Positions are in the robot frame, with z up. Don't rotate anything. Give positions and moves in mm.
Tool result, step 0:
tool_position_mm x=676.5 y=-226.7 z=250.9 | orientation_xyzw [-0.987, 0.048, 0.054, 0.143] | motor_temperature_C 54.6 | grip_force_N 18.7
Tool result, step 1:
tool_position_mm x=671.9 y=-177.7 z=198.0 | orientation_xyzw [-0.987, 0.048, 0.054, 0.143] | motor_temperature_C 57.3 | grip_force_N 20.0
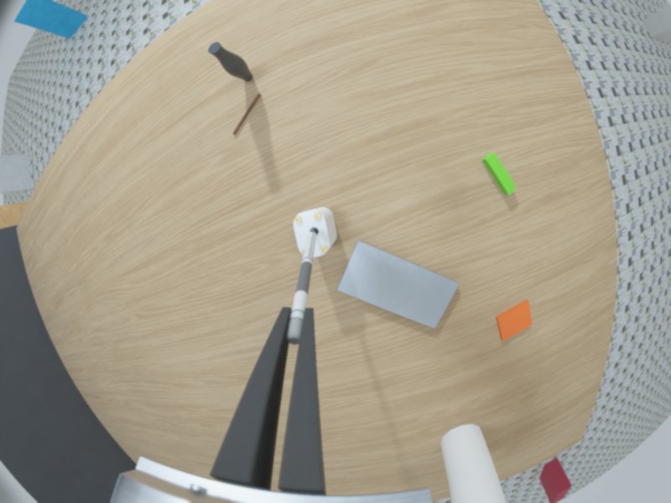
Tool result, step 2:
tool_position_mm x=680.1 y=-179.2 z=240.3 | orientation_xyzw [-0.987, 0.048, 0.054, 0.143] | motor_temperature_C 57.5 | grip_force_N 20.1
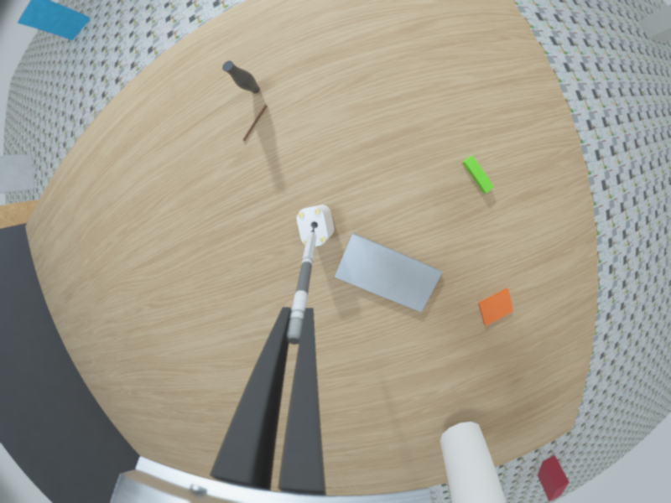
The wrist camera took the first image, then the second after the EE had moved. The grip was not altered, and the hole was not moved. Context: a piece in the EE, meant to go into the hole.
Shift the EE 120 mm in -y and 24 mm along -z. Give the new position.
x=680.1 y=-299.2 z=216.3
